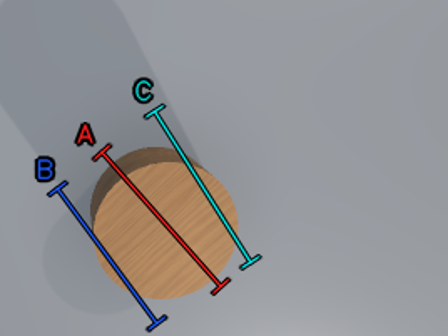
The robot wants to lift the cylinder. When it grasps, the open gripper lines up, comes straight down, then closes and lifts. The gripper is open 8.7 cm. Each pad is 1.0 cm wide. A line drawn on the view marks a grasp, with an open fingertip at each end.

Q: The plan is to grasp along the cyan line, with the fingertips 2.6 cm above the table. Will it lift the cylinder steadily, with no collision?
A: No.
